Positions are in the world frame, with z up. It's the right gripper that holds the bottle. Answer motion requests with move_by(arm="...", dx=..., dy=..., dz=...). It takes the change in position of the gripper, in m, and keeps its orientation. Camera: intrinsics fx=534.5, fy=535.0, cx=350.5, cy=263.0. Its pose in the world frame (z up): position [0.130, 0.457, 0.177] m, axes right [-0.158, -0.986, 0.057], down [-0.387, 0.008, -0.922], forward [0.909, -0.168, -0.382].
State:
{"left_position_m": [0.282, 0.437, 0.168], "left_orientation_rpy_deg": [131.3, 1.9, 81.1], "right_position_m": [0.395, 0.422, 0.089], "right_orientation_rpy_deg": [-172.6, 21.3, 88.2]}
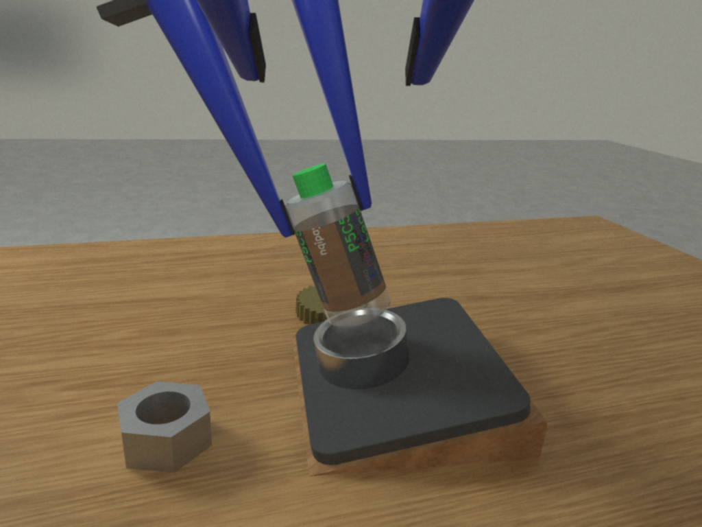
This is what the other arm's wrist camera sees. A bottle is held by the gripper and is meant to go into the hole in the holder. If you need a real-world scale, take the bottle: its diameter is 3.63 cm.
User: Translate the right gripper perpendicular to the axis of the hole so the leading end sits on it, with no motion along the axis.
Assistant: move_by(arm="right", dx=0.000, dy=0.002, dz=0.000)
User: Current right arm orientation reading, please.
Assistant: [-172.6, 21.3, 88.2]
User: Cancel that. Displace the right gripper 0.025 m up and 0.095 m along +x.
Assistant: move_by(arm="right", dx=0.095, dy=0.000, dz=0.025)
